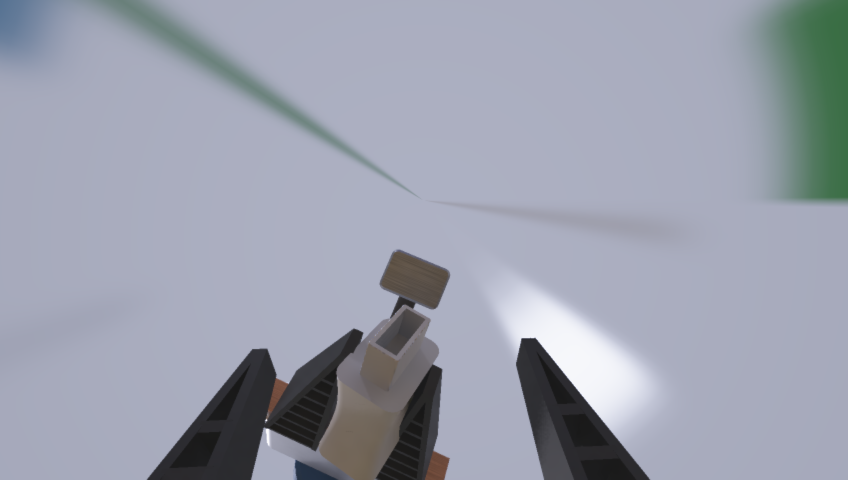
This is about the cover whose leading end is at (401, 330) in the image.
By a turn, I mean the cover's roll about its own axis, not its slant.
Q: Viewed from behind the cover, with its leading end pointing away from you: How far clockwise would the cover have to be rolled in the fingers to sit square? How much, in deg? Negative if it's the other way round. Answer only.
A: 13.3
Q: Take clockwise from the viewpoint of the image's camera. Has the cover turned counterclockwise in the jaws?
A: no
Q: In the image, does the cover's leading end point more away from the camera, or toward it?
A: toward
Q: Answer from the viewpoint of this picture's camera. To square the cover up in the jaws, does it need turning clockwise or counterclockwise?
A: counterclockwise
